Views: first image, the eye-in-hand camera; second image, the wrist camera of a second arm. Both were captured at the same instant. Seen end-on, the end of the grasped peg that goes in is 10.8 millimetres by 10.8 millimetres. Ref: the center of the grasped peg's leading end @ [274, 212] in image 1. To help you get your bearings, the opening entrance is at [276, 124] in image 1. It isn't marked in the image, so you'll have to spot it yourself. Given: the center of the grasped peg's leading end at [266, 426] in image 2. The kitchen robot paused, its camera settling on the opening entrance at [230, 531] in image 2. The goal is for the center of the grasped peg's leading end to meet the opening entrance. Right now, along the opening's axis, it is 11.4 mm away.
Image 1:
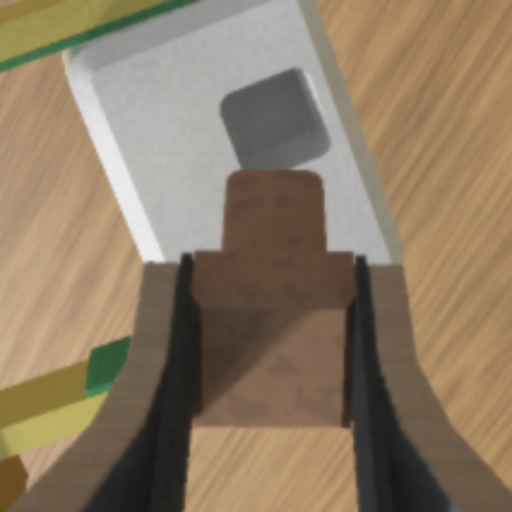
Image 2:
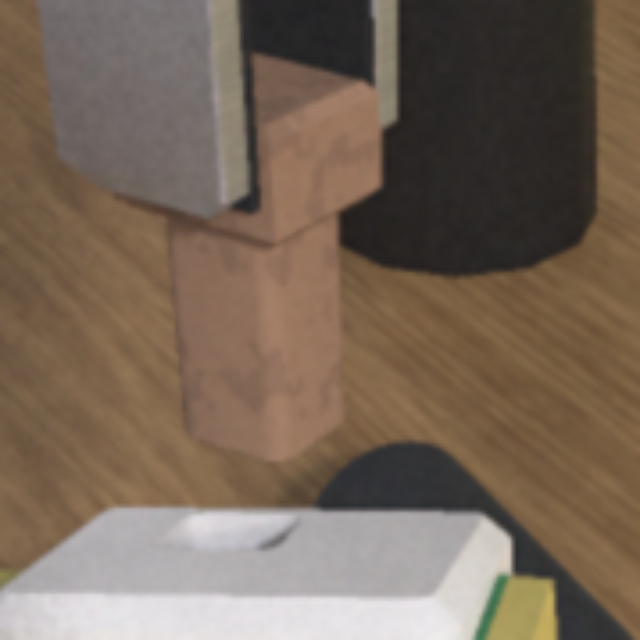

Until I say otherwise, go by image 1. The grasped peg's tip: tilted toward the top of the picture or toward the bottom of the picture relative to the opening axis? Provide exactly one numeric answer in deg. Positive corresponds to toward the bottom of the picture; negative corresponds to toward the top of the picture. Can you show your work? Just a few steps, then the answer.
Tip at [274, 212]
30 mm back along its center line: [272, 361]
If it were straight, that would be at [335, 305]
The difference has a component of 56.3 px toward the bottom of the picture
At about 9.98 px/mm, that's 56.3 / 9.98 = 5.6 mm
Its rear end leans asin(5.6 / 30) = 11° that way, so its tip points toward the top of the picture
Answer: -11
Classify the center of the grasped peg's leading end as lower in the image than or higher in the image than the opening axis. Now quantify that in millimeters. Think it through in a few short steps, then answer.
Tip at [274, 212], opening at [276, 124]
Gap along the axis ≈ 11.4 mm
Pushed straight in, it lands at [256, 184]
Its miss has a component of 58.2 px toward the bottom of the picture
Scale that way ≈ 8.11 px/mm
Offset = 58.2 / 8.11 = 7.2 mm
Answer: 7.2 mm lower
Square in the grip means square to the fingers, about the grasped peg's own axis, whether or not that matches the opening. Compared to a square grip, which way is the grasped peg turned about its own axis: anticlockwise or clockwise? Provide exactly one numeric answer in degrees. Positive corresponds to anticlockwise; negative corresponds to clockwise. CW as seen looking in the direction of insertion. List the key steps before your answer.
Across its tip, its midline runs from [225, 211] to [322, 212]
Square in the fingers, that would run from [225, 211] to [322, 212]
So it's rolled about 0°
Answer: 0
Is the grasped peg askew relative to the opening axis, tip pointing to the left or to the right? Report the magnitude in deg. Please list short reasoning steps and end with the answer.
Tip at [274, 212]
30 mm back along its center line: [272, 361]
If it were straight, that would be at [335, 305]
The difference has a component of 59.7 px to the left
At about 10.52 px/mm, that's 59.7 / 10.52 = 5.7 mm
Its rear end leans asin(5.7 / 30) = 11° that way, so its tip points to the right
Answer: 11 degrees right
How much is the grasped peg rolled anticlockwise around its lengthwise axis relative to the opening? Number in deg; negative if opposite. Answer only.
-20
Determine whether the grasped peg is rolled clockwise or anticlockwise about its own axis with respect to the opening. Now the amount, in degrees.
20 degrees clockwise
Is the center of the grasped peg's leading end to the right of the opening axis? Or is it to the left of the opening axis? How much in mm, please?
2.4 mm left
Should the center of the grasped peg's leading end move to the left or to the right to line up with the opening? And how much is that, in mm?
2.4 mm right
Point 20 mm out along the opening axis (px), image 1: [312, 169]
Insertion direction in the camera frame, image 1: [-0.18, -0.26, 0.95]
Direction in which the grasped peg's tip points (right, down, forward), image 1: [0.01, -0.44, 0.90]
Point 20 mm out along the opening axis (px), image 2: [207, 320]
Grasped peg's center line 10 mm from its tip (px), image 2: [259, 325]
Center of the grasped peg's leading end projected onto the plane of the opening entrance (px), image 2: [278, 547]
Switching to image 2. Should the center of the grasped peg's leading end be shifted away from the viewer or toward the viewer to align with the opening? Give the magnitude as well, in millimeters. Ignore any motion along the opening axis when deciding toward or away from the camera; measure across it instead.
6.4 mm away
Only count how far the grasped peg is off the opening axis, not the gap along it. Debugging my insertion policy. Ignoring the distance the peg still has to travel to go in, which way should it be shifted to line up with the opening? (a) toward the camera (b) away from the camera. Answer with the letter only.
b
